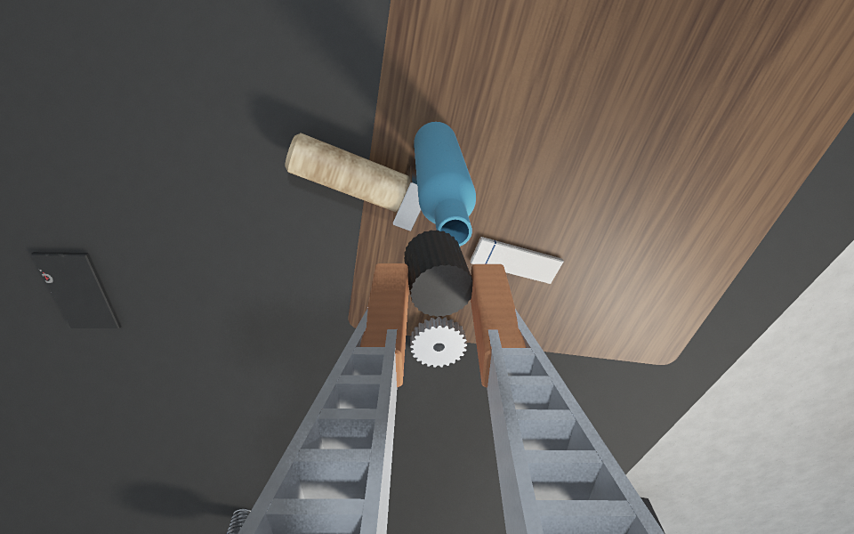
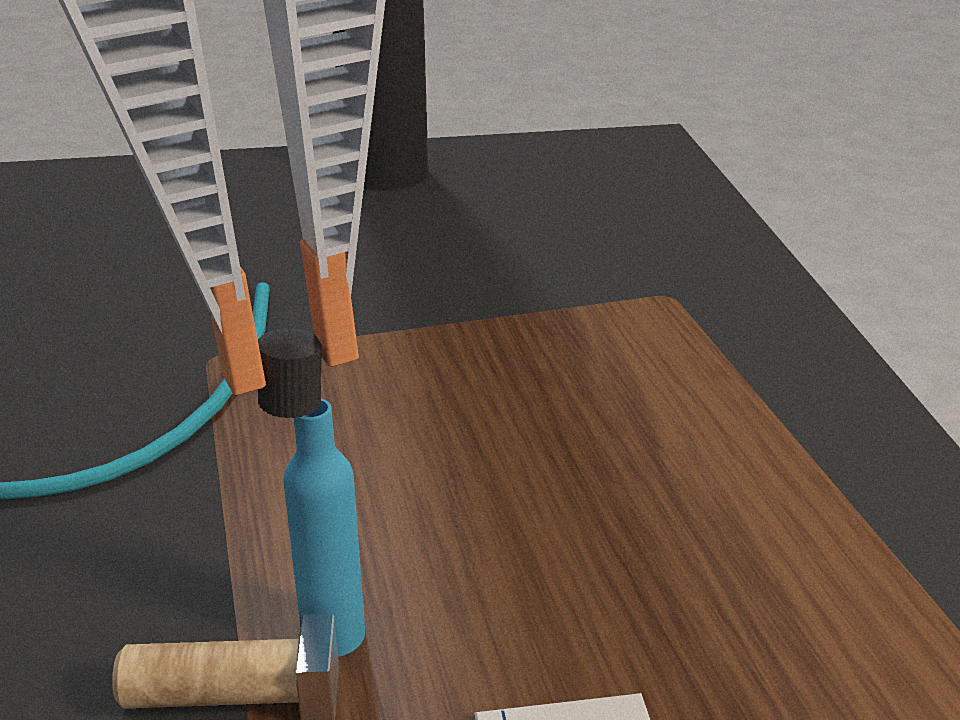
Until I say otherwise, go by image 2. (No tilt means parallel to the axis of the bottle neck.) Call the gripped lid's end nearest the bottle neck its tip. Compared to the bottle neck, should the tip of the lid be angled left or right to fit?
Right.
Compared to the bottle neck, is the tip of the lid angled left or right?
Left.
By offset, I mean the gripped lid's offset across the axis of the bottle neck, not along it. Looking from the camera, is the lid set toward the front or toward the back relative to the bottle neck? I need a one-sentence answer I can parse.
It is set toward the front.
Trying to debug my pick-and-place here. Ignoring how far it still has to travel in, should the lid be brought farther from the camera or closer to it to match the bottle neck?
Farther
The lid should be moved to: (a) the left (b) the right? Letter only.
b
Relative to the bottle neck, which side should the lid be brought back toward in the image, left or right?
Right
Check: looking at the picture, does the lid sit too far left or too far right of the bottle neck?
Too far left
